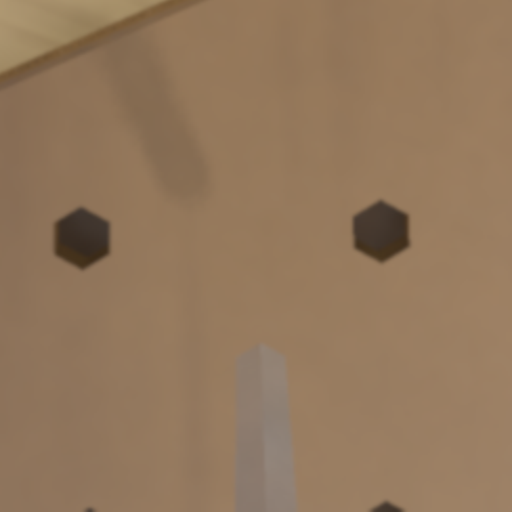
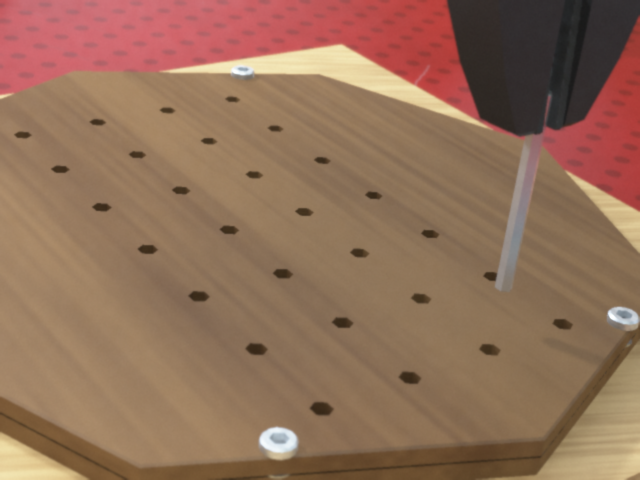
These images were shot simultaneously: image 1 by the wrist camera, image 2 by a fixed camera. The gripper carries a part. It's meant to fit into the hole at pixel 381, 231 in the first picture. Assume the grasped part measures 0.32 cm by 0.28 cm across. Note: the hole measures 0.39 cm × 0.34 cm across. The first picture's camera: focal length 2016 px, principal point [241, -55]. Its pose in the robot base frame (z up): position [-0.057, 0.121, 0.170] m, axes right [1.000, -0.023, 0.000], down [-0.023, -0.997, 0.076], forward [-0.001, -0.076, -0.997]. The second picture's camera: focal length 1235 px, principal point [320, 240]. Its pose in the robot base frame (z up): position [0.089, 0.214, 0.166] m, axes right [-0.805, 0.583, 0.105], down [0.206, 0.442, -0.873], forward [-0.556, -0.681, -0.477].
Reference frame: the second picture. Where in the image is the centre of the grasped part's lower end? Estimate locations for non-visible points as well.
[503, 288]
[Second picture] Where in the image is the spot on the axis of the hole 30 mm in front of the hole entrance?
[521, 195]
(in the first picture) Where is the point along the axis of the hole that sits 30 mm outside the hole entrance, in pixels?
[427, 375]
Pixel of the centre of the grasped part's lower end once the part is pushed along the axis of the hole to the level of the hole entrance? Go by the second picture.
[496, 321]
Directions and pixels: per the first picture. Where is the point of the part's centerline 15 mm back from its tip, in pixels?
[263, 455]
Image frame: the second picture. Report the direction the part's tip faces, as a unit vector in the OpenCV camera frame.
[-0.11, 0.87, 0.48]
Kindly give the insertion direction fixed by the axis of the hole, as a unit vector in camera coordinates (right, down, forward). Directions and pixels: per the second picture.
[-0.11, 0.87, 0.48]
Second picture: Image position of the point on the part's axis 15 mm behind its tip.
[518, 213]
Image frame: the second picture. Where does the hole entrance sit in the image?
[489, 349]
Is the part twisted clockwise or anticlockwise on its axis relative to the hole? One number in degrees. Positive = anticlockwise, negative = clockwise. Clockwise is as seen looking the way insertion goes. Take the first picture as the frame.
0.0
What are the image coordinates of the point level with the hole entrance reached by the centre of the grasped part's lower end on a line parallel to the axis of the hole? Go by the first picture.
[259, 336]
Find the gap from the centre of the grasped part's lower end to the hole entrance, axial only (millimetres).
6.9
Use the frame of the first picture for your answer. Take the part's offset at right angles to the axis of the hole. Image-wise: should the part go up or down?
Up
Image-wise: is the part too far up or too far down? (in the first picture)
Too far down
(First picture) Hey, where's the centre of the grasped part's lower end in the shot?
[260, 369]
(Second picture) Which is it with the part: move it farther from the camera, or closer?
Move it closer to the camera, 9.8 mm.
